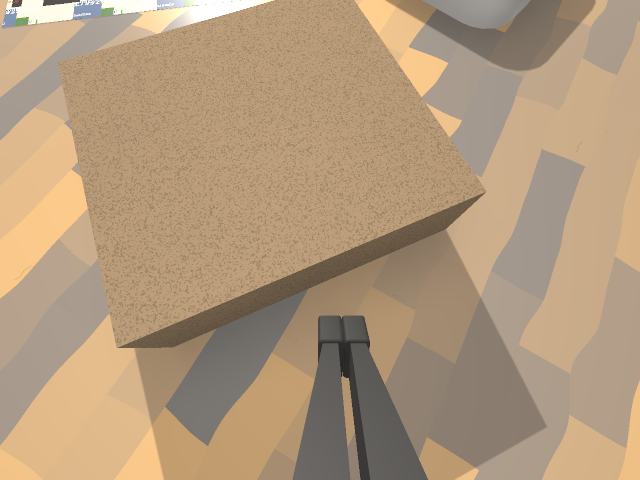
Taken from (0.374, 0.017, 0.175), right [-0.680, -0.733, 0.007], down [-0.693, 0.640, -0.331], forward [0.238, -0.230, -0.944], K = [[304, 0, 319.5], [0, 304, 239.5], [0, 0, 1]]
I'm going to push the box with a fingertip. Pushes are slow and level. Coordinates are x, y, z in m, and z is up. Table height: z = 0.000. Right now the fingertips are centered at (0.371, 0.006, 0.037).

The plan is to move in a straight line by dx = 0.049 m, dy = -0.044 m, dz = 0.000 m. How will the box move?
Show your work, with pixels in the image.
The push goes from (340, 333) to (336, 197).
In the image, it goes mostly up.
The center of mass is at (263, 150). Projected to the push's height, it's at (259, 136).
The push's line passes right of the center of mass.
Pushing up, right of the center of mass, turns it counterclockwise.
Answer: It slides, and turns counterclockwise by about 10° (seen from above).

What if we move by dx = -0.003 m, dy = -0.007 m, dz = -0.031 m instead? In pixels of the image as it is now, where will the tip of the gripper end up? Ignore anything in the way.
(349, 331)

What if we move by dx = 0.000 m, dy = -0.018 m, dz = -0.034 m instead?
(359, 312)
